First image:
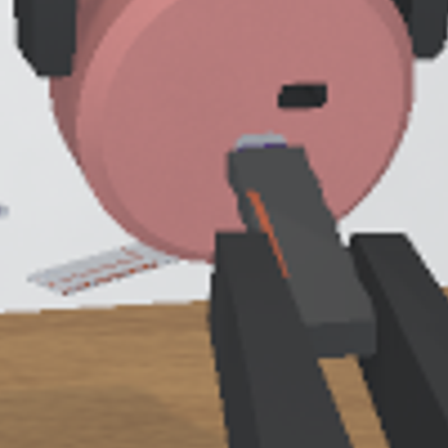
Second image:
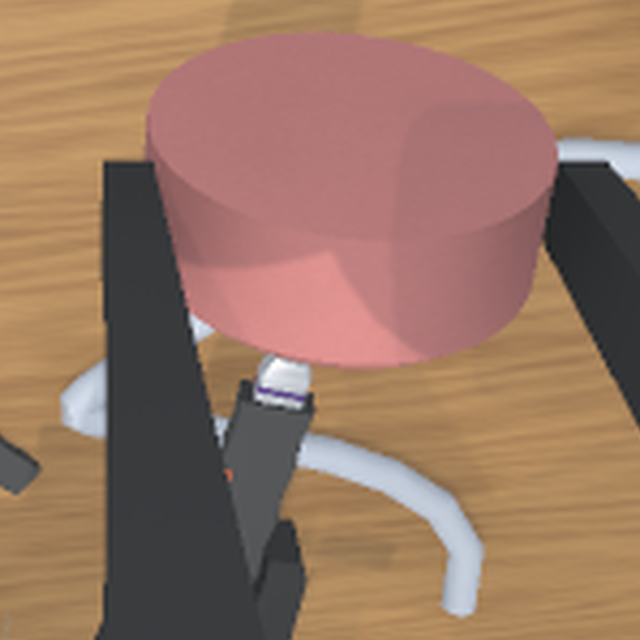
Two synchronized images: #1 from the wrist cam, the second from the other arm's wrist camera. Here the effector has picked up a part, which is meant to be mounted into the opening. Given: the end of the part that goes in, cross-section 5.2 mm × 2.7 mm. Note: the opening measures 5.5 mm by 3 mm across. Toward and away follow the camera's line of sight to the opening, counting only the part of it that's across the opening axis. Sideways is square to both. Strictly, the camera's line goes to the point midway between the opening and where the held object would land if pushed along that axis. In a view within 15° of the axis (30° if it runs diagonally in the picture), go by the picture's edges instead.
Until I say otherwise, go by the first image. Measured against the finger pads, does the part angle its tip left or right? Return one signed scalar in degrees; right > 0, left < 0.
0

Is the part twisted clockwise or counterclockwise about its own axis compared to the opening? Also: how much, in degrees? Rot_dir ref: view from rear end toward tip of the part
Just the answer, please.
Counterclockwise, 6 degrees

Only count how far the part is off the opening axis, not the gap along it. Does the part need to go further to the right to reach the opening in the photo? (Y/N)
Y
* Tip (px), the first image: [257, 141]
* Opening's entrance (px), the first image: [302, 96]
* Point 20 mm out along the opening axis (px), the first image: [370, 174]
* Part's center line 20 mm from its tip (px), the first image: [291, 230]
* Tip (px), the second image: [290, 357]
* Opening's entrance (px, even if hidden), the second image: [388, 275]
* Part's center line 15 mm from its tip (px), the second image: [254, 464]
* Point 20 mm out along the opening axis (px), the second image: [363, 429]
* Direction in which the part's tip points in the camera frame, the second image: [0.16, -0.83, -0.54]
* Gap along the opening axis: 10.6 mm
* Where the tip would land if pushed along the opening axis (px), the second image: [301, 274]
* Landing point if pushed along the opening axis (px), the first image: [226, 102]

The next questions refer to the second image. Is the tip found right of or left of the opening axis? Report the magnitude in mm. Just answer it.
Left, 8.4 mm
